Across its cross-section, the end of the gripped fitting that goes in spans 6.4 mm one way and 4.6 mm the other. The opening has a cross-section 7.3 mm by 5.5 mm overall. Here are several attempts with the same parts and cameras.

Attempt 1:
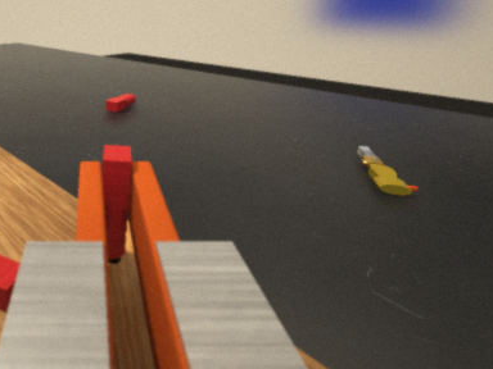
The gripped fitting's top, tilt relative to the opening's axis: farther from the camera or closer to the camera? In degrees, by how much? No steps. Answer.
1.7° closer

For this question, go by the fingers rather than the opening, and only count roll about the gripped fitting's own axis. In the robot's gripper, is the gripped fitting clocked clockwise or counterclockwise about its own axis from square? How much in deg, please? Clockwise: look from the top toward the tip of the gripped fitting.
4.9° clockwise
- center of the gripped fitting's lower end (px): (111, 256)
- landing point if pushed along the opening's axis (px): (111, 259)

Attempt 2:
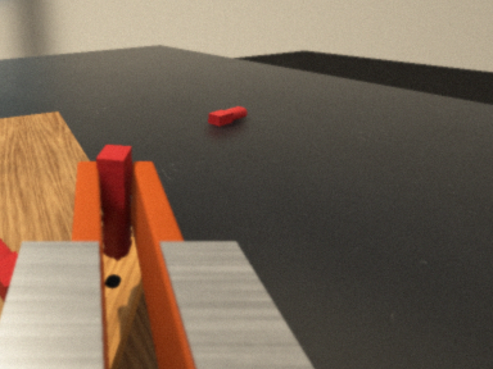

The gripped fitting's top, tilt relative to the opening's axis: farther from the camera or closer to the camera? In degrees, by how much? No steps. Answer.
0.5° closer

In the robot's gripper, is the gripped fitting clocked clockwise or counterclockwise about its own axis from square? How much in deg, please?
18.2° clockwise
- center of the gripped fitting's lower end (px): (118, 257)
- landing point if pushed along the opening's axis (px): (119, 284)

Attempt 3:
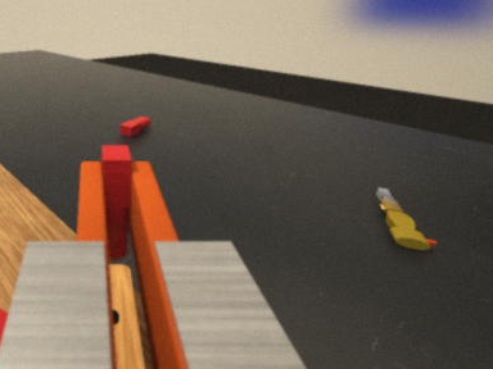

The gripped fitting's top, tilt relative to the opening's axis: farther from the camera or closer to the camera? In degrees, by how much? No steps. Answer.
0.1° closer

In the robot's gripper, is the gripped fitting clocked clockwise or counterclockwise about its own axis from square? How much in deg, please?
0.0°
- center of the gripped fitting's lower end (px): (113, 257)
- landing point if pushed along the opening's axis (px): (112, 313)

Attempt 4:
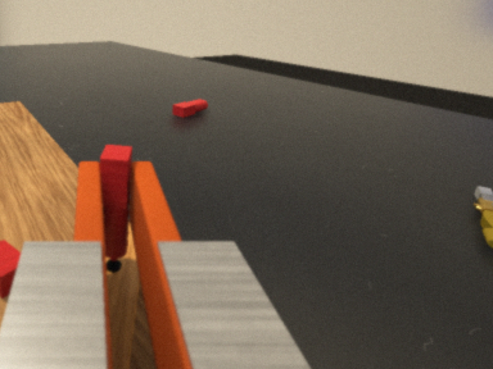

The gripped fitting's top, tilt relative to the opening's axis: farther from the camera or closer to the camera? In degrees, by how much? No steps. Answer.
0.0°

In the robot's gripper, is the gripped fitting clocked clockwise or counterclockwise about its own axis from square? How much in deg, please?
12.3° clockwise
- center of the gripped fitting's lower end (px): (114, 257)
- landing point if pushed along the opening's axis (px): (114, 264)

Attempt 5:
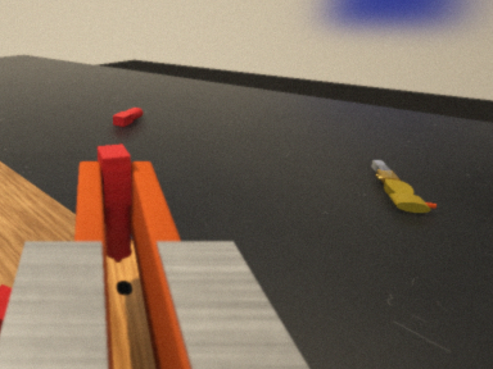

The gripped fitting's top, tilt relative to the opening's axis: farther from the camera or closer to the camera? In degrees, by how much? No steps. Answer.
1.4° farther

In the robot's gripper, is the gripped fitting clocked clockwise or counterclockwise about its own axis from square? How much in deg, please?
7.1° counterclockwise
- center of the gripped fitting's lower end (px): (117, 259)
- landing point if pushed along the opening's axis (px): (118, 284)
